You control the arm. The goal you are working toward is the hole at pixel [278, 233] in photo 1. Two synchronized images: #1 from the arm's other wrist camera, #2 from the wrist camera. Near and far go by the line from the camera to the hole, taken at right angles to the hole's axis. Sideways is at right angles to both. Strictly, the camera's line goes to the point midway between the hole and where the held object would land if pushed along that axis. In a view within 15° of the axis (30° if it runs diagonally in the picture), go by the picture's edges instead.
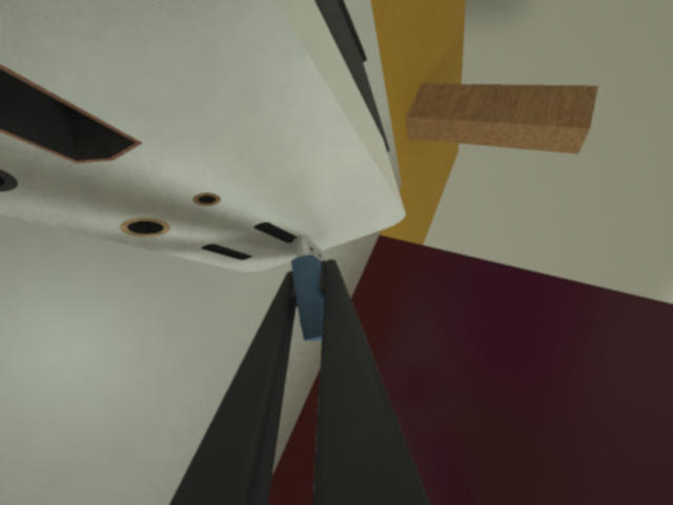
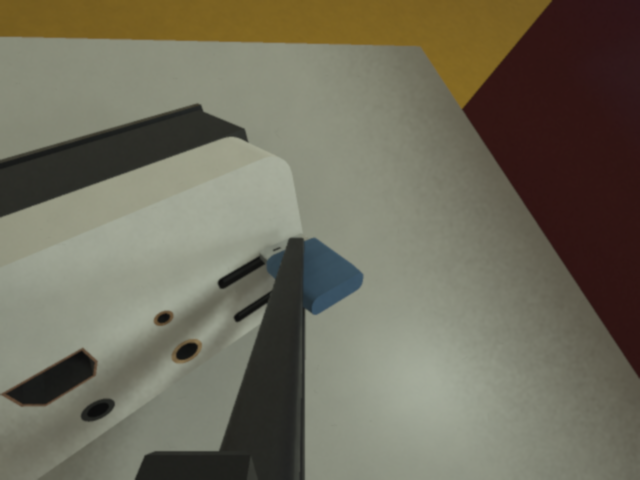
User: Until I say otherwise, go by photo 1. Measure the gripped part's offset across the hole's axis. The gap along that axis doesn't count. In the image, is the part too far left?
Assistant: No

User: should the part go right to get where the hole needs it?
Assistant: no

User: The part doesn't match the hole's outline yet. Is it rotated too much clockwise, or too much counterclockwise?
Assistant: It's rotated too much clockwise.

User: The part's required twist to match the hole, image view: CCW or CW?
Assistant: CCW

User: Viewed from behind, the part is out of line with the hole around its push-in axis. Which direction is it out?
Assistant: Clockwise

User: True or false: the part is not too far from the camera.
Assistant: False
